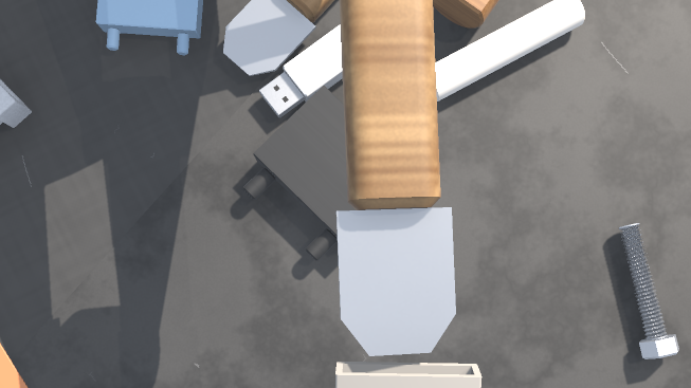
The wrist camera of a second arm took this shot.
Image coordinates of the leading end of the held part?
[400, 354]

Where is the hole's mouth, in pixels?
[407, 369]

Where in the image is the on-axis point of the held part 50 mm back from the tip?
[390, 116]

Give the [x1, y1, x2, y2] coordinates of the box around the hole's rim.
[342, 363, 474, 374]

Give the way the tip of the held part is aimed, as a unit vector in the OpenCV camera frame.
[0.04, 1.00, 0.00]

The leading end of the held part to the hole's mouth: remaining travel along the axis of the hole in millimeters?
3.0 mm

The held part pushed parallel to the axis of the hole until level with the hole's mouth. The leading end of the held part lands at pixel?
[399, 367]

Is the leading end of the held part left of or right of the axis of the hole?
left

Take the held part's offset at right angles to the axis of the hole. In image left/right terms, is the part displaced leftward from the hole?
Yes

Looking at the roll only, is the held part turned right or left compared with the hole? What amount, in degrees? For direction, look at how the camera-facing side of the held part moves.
right, 6 deg

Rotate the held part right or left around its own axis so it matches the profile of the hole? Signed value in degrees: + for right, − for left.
-6

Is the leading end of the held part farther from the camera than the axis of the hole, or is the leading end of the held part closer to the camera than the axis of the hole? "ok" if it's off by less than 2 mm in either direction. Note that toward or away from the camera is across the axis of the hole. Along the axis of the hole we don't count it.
ok

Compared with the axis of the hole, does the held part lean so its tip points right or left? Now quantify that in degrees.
right, 4 deg

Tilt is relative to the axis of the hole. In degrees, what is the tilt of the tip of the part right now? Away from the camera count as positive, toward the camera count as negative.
-13°
